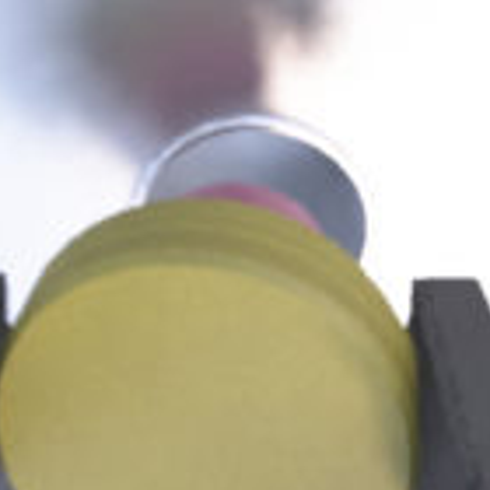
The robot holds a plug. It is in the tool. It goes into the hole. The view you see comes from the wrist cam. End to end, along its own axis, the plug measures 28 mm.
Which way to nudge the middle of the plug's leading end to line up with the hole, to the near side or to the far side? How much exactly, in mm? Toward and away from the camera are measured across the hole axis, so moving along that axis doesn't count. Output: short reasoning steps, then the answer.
Leading end at [238, 266], hole at [253, 233]
Gap along the axis ≈ 12.7 mm
Pushed straight in, it lands at [236, 205]
Its miss has a component of 29.0 px to the near side
Scale that way ≈ 6.58 px/mm
Offset = 29.0 / 6.58 = 4.4 mm
Answer: Far side, 4.4 mm

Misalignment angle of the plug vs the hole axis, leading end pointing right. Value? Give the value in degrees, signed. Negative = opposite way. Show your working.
Leading end at [238, 266]
20 mm back along its center line: [210, 388]
If it were straight, that would be at [244, 391]
The difference has a component of 33.2 px left
At about 9.86 px/mm, that's 33.2 / 9.86 = 3.4 mm
Its back end leans asin(3.4 / 20) = 10° that way, so its leading end points right
Answer: +10

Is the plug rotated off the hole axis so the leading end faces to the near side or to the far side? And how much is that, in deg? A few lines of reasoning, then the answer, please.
If it were straight, the plug would be seen about 37° from end-on
It's seen about 37° from end-on
Its back end leans 37 - 37 = 0°
Answer: 0°
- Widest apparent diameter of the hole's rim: 232 px
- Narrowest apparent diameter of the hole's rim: 199 px
